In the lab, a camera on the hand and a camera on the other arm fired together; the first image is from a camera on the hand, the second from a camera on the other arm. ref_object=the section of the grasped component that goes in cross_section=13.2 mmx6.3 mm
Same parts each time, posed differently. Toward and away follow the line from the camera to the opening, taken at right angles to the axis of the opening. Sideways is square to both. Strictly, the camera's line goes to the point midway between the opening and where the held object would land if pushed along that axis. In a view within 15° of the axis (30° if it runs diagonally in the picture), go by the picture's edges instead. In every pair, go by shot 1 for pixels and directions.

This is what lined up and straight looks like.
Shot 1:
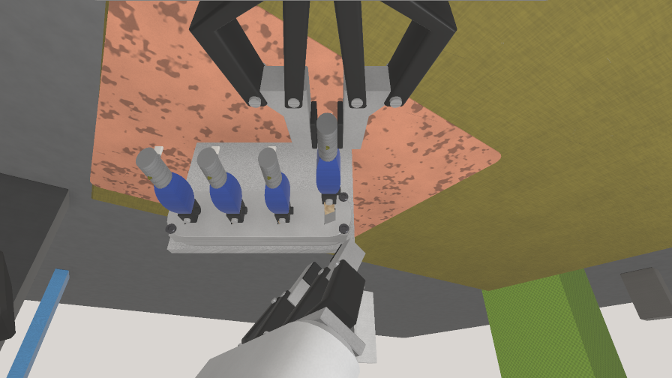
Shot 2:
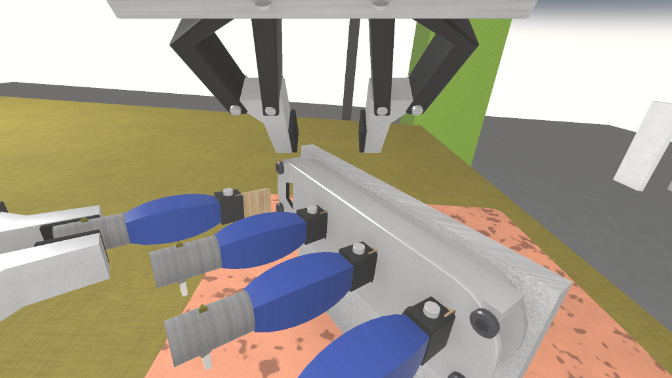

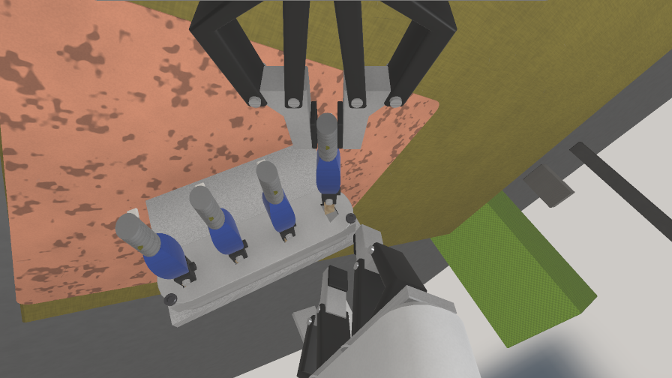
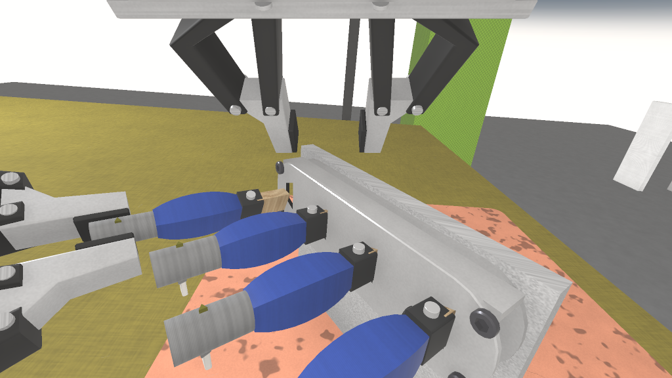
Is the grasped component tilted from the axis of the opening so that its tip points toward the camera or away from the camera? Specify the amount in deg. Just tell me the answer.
Away, 1°
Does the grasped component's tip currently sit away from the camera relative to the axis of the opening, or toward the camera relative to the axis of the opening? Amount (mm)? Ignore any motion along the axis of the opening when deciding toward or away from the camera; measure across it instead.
Away, 2 mm
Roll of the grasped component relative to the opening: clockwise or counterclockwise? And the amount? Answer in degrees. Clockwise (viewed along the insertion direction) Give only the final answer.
Clockwise, 26°
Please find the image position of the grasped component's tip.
(329, 206)

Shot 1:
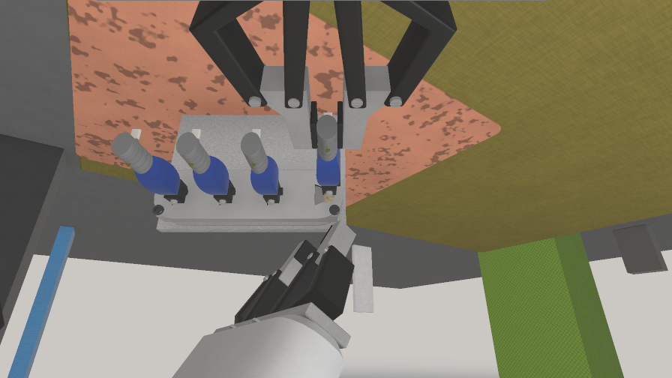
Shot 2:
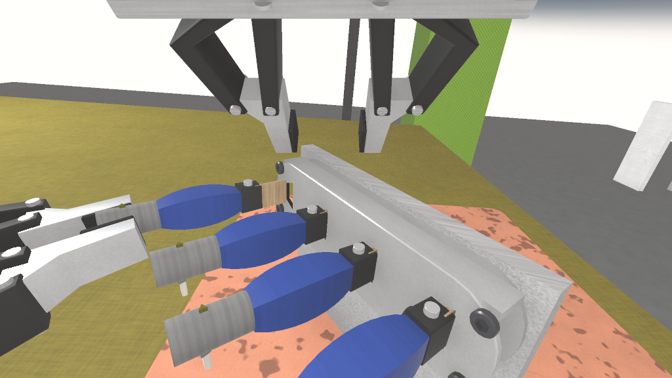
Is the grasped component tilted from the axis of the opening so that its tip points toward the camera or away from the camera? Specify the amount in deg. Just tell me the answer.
0°
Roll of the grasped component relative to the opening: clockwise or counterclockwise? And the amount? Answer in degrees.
0°
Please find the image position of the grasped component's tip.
(329, 194)

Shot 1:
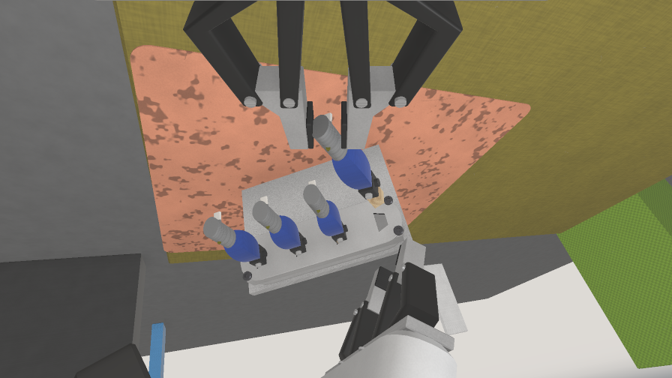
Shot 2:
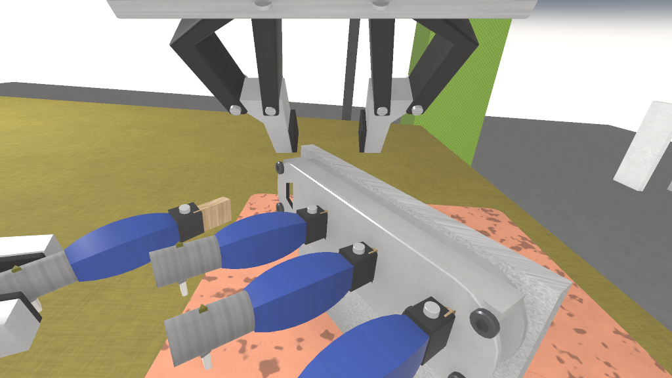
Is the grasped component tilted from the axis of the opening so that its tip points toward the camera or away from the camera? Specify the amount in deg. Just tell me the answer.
Toward, 4°
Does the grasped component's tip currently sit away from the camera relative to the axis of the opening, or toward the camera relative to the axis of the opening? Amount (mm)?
Away, 2 mm
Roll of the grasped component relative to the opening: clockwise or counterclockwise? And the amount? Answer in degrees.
Clockwise, 12°
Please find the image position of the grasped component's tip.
(379, 198)

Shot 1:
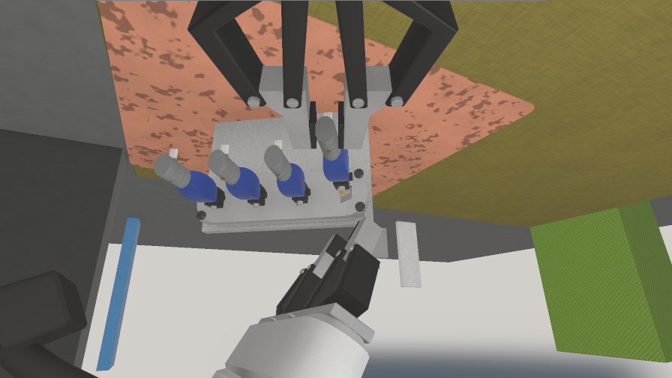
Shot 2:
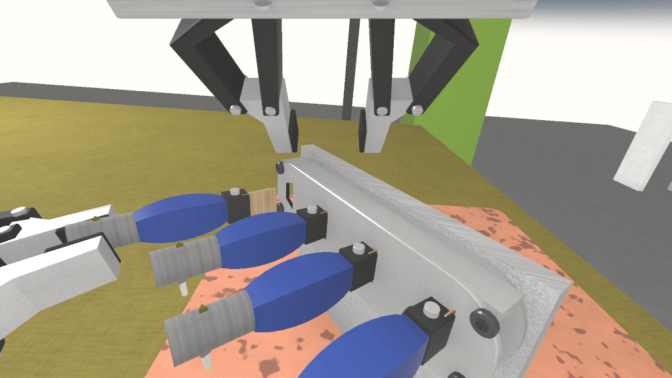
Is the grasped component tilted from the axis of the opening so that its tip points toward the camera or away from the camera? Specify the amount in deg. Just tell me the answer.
0°
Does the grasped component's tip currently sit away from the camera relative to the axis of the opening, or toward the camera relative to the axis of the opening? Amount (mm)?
0 mm
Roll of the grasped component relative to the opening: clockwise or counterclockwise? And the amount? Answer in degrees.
0°
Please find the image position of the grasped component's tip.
(345, 187)

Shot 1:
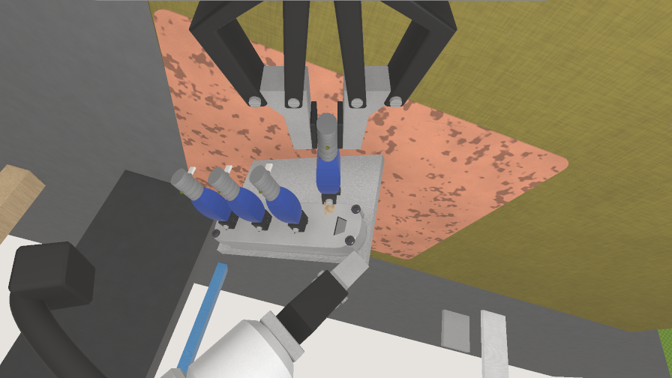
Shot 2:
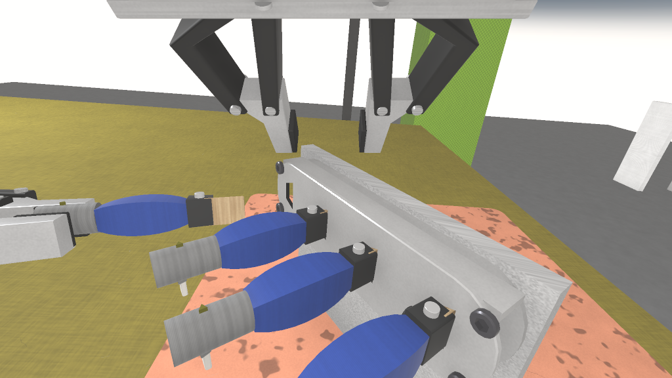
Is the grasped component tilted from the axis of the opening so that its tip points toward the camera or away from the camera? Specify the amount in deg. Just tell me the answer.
Away, 13°
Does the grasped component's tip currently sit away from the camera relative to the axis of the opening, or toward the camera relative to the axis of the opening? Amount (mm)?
Away, 2 mm
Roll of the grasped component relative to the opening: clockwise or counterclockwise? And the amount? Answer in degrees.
Counterclockwise, 11°
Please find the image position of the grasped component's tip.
(329, 206)
